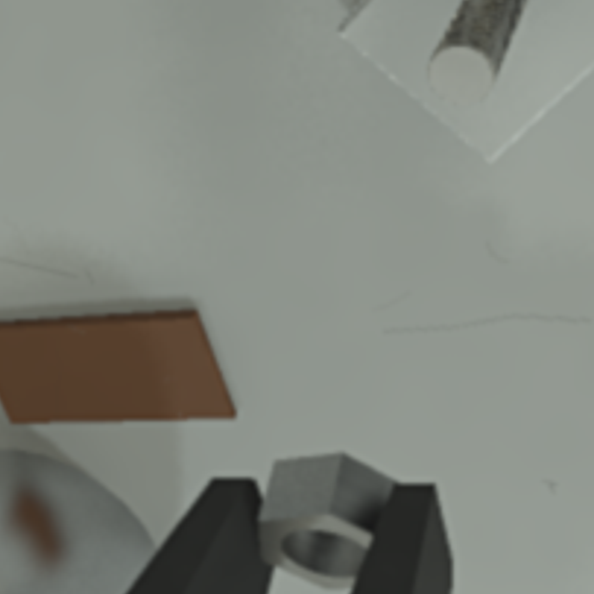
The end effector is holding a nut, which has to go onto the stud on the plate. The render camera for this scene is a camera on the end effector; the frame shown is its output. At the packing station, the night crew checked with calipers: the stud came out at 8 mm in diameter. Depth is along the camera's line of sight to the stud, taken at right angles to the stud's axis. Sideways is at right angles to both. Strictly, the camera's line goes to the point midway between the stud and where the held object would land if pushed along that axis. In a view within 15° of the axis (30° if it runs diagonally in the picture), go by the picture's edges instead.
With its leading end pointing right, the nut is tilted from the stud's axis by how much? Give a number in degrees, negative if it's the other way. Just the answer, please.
-6
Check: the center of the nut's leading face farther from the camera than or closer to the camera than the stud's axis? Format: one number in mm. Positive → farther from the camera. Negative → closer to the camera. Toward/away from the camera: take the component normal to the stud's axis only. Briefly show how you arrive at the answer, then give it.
Leading end at (340,492), stud at (460,76)
Gap along the axis ≈ 43.0 mm
Pushed straight on, it lands at (429,243)
Its miss has a component of 166.8 px farther from the camera
Scale that way ≈ 7.32 px/mm
Offset = 166.8 / 7.32 = 22.8 mm
=> +22.8
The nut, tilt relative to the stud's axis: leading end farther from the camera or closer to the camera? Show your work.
If it were straight, the nut would be seen about 48° from end-on
It's seen about 59° from end-on
Its tail end leans 59 - 48 = 11° farther from the camera, so its leading end points closer to the camera
=> Closer
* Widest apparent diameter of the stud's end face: 68 px
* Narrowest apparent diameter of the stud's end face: 60 px
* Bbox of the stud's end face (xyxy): [427, 45, 493, 106]
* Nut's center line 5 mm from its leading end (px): (330,537)
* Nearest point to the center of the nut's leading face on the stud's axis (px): (361,298)
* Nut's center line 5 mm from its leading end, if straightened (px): (327,530)
